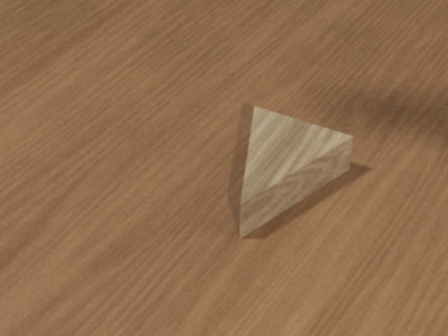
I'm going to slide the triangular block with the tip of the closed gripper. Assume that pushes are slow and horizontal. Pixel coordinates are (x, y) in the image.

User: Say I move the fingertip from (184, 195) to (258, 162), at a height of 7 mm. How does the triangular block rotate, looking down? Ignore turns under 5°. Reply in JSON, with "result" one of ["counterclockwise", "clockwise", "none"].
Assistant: {"result": "none"}
